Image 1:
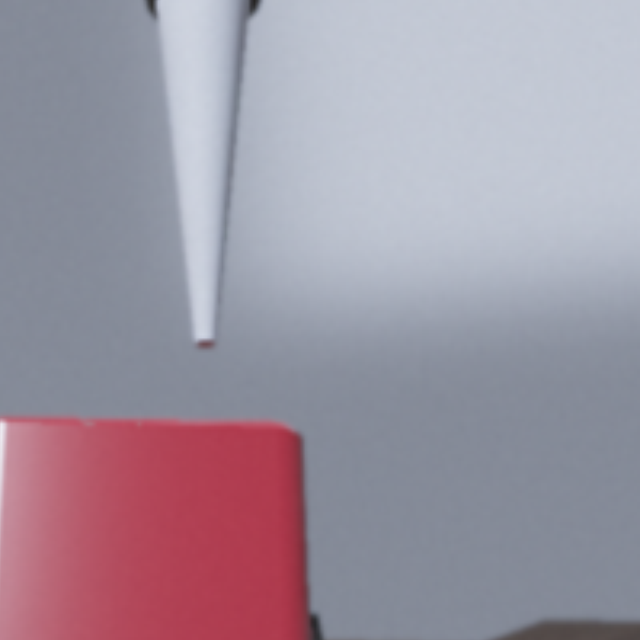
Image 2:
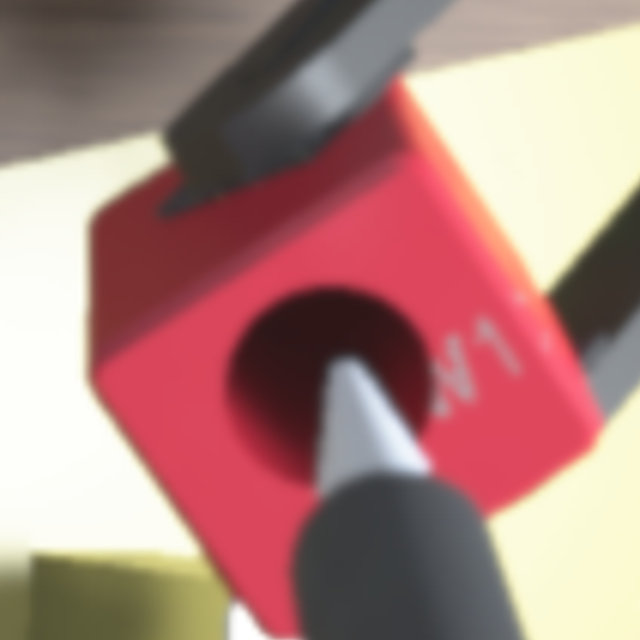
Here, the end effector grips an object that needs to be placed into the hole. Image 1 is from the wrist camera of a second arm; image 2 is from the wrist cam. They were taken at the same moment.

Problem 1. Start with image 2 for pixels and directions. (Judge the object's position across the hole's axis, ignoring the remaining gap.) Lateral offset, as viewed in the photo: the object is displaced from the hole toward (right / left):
Right
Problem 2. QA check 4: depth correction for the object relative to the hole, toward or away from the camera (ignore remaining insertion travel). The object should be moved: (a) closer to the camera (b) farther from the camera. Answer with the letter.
b
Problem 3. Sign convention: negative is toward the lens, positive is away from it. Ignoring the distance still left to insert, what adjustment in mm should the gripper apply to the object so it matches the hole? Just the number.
4.4
